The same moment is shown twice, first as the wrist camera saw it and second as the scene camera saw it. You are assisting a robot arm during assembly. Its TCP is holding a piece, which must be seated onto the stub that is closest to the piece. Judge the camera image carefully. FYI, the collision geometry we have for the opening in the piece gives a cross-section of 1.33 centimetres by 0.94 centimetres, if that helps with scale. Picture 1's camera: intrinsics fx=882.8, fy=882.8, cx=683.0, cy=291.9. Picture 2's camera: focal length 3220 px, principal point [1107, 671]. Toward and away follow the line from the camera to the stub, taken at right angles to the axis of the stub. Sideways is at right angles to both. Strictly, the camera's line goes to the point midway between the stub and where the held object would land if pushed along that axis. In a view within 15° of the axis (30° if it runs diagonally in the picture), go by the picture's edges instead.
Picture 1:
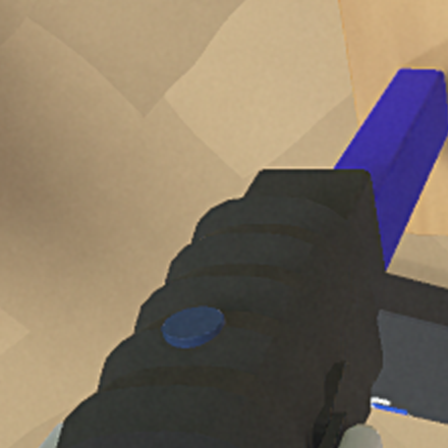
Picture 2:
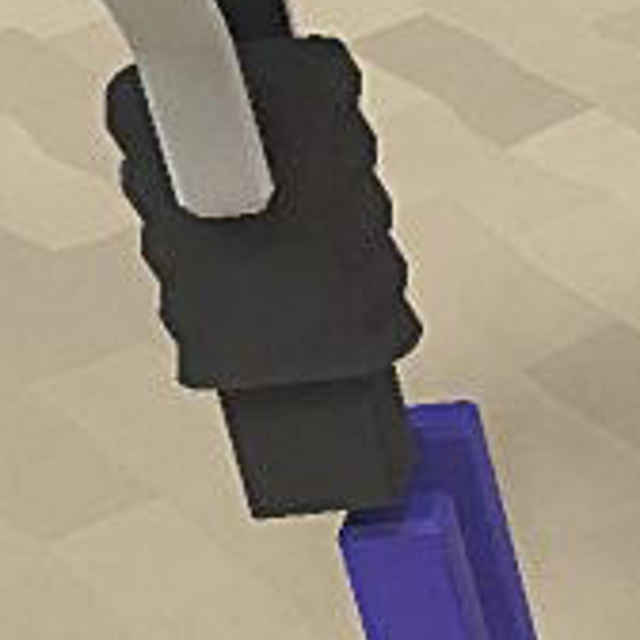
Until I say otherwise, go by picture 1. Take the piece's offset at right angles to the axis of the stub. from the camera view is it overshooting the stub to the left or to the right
to the left

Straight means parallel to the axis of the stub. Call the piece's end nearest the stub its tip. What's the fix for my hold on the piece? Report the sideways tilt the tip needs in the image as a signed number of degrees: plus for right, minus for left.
4°

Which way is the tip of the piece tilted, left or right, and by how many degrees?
Left, 4 degrees

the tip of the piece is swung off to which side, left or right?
left

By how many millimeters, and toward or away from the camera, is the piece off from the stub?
4.9 mm toward the camera.

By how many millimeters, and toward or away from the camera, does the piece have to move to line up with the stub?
4.9 mm away from the camera.

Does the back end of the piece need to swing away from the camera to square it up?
Yes

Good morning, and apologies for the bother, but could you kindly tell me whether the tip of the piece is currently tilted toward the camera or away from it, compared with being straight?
Away

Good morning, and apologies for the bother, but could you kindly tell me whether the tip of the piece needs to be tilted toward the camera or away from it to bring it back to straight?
Toward
